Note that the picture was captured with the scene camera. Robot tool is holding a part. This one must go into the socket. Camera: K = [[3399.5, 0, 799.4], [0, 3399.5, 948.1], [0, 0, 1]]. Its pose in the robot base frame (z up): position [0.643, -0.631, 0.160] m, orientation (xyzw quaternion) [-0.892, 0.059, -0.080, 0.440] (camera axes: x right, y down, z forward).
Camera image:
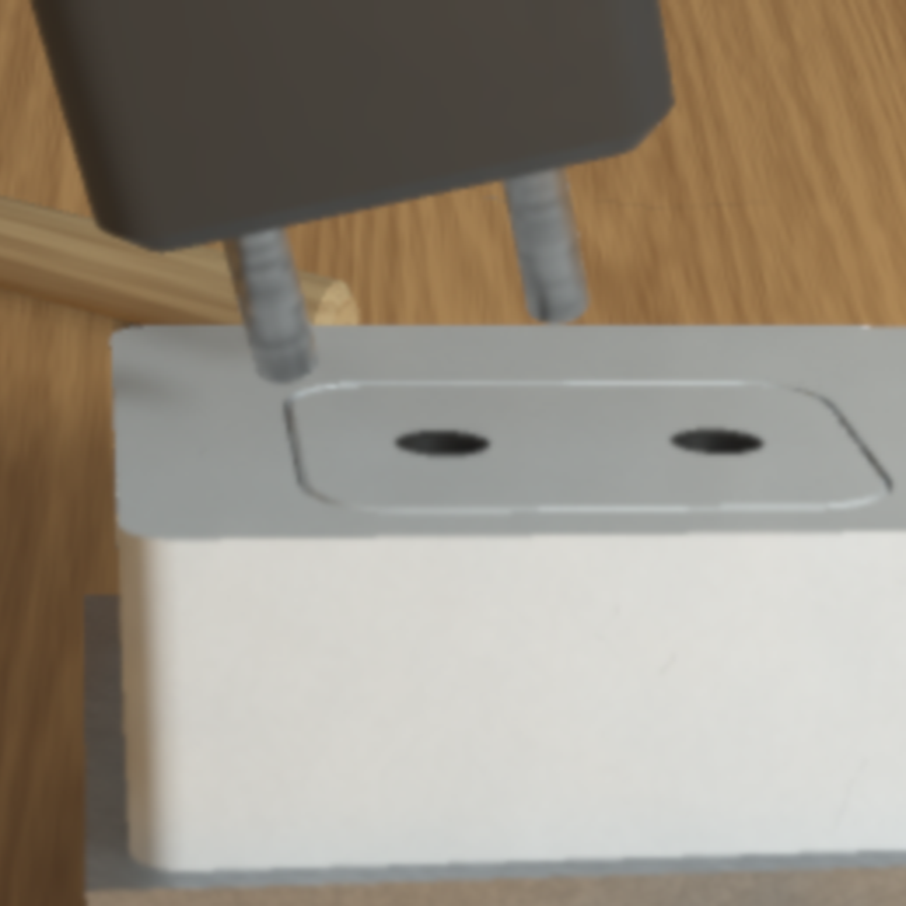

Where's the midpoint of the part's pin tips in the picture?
(425, 340)
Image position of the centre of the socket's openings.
(581, 442)
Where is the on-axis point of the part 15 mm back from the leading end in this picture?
(381, 146)
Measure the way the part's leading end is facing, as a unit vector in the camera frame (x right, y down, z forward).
[0.12, 0.73, 0.67]
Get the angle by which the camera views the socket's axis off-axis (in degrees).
74
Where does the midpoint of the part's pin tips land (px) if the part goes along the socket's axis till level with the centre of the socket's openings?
(424, 425)
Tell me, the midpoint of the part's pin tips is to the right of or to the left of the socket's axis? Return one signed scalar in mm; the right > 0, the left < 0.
-10.8
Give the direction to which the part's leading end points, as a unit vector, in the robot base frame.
[0.22, 0.06, -0.97]
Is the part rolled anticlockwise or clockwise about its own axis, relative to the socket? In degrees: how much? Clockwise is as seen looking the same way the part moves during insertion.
1° anticlockwise
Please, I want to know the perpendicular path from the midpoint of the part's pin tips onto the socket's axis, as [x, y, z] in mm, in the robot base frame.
[10.3, -4.5, 1.0]
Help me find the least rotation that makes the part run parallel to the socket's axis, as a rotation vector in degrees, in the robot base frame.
[-16, 12, -3]
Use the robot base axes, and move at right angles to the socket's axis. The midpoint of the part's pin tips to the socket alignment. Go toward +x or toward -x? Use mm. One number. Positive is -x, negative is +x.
-10.3
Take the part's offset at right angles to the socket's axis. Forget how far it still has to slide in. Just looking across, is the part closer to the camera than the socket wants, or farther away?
farther away
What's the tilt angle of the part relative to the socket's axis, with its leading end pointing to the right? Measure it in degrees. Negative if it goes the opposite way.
11
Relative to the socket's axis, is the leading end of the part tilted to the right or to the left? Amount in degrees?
11° right
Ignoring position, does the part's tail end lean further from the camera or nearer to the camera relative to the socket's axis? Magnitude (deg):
18° nearer
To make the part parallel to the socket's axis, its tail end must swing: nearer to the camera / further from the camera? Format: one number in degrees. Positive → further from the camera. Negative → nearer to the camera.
18
